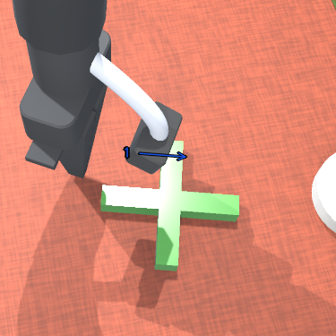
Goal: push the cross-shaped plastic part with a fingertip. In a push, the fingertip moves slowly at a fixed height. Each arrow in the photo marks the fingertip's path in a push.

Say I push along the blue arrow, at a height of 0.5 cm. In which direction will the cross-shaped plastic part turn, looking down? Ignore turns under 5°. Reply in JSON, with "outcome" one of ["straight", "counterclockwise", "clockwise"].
{"outcome": "clockwise"}
